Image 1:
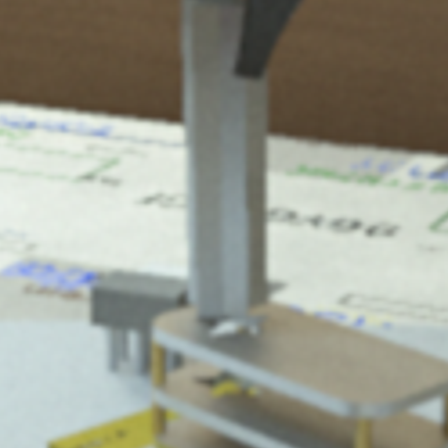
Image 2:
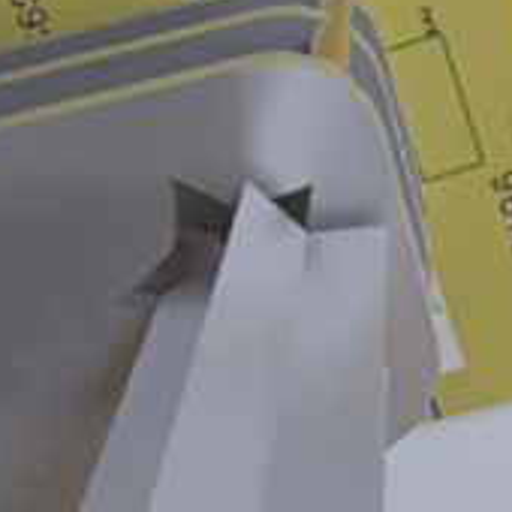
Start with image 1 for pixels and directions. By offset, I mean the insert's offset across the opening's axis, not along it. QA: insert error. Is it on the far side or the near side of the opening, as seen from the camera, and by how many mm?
Far side, 6.1 mm
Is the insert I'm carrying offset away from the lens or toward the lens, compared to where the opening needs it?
It's offset away from the lens.
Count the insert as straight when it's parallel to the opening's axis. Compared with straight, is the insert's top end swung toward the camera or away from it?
The top end is swung toward the camera.
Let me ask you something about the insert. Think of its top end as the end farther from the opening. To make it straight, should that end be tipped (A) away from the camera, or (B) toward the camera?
A
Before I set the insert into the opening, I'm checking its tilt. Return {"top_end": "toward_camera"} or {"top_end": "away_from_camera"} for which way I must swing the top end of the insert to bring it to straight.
{"top_end": "away_from_camera"}
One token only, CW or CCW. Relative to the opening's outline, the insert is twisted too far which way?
CW
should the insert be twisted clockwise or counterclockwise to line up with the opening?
counterclockwise
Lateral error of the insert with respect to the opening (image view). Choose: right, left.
Left
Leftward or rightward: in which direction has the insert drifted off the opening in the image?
Leftward
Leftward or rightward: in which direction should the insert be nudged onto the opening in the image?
Rightward
